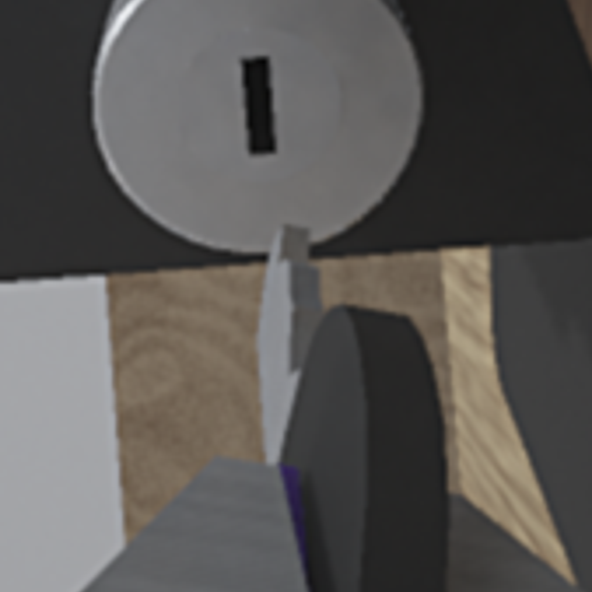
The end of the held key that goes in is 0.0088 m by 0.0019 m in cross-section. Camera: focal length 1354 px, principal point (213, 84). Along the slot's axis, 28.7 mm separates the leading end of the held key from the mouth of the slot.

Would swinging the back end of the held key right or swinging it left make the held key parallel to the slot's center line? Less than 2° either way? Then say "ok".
ok
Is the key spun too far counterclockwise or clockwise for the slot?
Clockwise
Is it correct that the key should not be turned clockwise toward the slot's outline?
Yes
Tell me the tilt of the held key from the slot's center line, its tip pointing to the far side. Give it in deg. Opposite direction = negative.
7
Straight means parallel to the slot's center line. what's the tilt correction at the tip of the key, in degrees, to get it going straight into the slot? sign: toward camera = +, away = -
+7°
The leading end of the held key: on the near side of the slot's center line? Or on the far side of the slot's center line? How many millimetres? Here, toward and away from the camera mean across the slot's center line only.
0.4 mm to the far side
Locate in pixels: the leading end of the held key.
(282, 265)
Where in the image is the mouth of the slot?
(258, 106)
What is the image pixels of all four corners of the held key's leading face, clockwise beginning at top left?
(272, 245), (299, 250), (291, 285), (264, 280)
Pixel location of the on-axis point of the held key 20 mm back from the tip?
(299, 402)
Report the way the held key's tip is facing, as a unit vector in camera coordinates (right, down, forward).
[0.00, -0.24, 0.97]
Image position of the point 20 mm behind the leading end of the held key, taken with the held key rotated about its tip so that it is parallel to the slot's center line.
(299, 440)
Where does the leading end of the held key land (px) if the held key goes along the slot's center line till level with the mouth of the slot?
(267, 109)
